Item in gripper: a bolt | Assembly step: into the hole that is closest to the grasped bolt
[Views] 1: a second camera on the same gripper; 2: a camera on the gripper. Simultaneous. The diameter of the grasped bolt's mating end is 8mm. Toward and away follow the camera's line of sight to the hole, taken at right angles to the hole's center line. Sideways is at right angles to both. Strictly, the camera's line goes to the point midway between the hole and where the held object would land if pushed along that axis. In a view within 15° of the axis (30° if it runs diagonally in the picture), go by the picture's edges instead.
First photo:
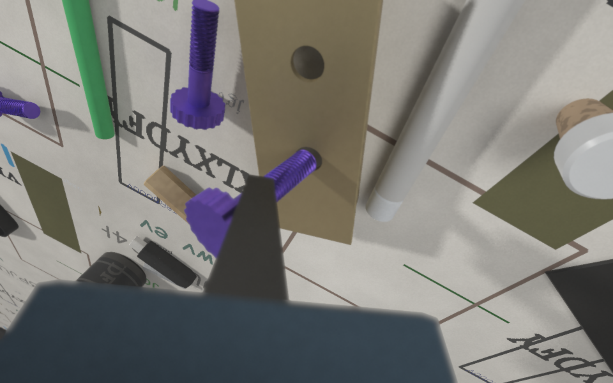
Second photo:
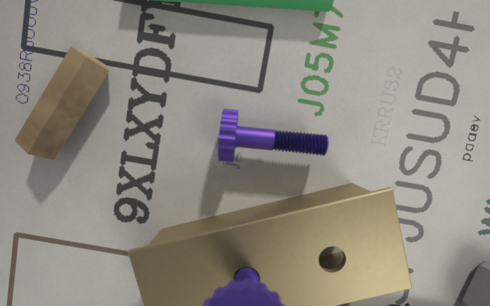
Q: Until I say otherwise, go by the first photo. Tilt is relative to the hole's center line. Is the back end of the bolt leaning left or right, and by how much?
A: Left, 15°
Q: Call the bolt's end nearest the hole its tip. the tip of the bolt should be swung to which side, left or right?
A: left
